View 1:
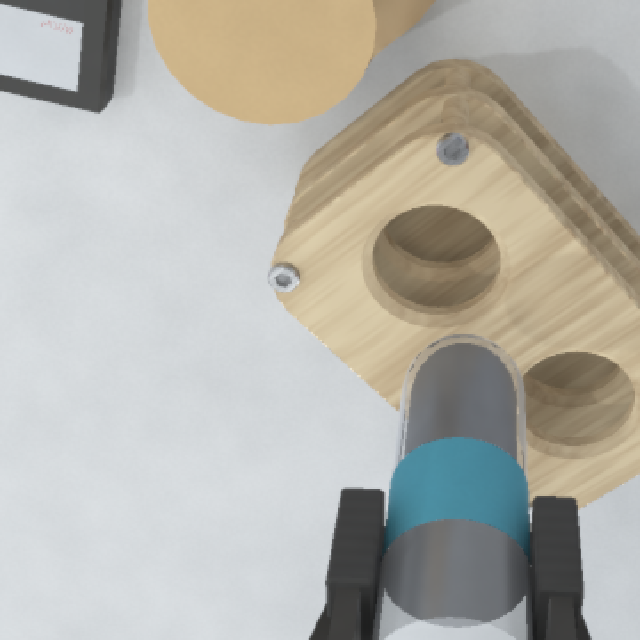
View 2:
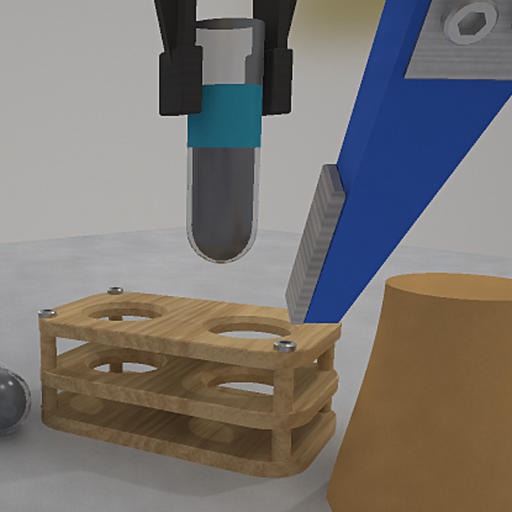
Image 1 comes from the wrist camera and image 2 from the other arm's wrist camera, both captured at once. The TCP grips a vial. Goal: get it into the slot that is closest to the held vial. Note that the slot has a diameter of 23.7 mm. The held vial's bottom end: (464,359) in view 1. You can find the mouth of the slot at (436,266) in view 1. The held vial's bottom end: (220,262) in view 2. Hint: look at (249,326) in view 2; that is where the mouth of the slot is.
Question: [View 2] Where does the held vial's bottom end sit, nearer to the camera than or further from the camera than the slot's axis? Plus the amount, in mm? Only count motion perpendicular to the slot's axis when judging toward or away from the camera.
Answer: Further, 4.2 mm
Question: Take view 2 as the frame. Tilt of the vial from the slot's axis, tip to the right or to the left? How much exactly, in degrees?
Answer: 0°
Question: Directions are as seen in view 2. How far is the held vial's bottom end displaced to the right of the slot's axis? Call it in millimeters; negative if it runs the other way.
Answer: -8.8
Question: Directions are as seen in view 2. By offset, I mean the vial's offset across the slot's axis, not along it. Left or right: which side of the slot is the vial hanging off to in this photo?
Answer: left
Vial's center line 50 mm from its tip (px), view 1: (455,577)
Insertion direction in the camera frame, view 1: [0.01, -0.51, 0.86]
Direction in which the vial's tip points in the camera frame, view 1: [0.01, -0.51, 0.86]
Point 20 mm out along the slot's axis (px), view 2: (251,258)
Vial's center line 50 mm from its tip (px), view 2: (225,85)
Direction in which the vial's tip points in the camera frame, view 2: [0.01, 0.98, 0.20]
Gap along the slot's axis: 17.8 mm
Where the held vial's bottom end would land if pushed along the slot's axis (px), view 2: (219,322)
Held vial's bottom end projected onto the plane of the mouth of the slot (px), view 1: (467,302)
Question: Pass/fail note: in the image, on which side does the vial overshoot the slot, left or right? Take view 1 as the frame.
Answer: Right
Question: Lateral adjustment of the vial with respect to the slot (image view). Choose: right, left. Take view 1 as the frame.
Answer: Left
